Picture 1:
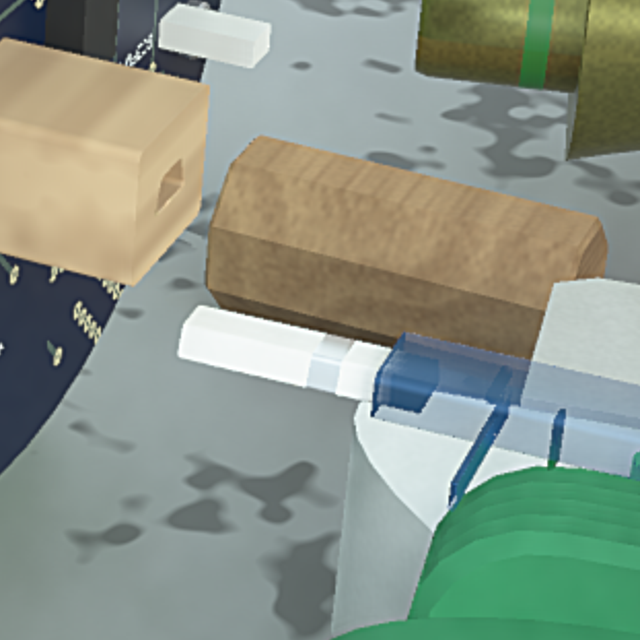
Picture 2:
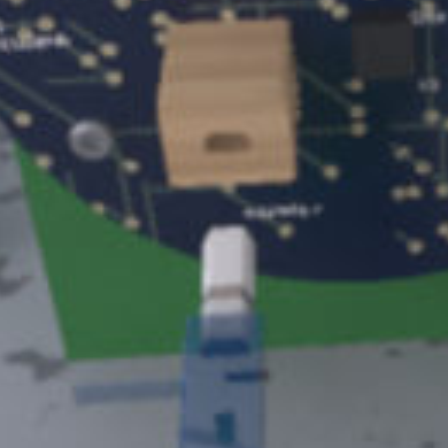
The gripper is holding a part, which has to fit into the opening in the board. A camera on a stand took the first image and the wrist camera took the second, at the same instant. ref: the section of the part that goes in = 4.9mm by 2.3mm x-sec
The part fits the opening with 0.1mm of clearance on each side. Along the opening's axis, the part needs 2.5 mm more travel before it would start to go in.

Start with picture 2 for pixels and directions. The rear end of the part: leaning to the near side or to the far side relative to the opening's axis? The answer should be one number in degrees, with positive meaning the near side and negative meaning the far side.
+1
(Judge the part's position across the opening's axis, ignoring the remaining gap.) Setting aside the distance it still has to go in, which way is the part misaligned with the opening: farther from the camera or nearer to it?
Farther
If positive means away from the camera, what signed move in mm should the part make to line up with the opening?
-10.1 mm
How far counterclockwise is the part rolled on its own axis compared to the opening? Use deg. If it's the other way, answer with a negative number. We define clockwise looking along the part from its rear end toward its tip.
-2
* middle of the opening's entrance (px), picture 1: [171, 184]
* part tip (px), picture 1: [190, 328]
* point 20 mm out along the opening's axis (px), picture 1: [452, 252]
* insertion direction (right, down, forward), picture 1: [-0.92, -0.23, 0.30]
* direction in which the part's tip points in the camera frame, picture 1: [-0.93, -0.21, 0.29]
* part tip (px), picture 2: [228, 236]
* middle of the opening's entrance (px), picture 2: [227, 143]
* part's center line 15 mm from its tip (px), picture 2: [226, 332]
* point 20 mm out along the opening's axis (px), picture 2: [218, 270]
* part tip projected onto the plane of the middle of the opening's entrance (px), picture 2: [229, 221]
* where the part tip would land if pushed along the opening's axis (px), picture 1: [156, 319]
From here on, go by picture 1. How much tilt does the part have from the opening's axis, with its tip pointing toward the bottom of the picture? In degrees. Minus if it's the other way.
+1
